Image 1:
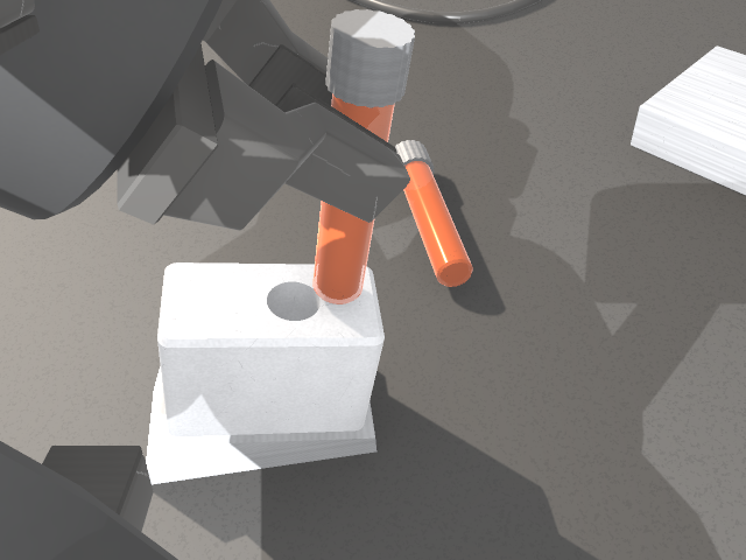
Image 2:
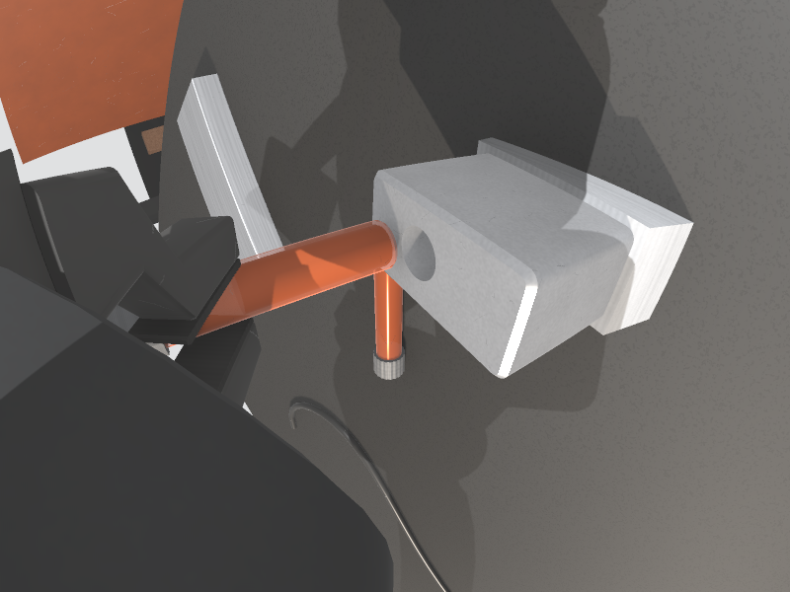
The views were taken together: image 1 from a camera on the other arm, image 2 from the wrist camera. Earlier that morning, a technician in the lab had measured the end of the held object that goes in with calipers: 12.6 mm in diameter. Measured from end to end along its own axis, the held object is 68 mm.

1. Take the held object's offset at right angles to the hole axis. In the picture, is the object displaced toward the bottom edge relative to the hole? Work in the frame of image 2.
No
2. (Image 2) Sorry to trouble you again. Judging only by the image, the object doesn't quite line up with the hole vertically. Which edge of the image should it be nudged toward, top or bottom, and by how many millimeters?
Bottom, 4.6 mm
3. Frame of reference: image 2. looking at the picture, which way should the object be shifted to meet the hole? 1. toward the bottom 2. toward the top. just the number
1
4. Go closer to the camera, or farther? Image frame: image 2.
Closer.
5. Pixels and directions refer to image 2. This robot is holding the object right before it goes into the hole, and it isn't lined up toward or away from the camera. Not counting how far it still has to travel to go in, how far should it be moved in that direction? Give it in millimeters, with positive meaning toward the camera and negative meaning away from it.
+10.4 mm
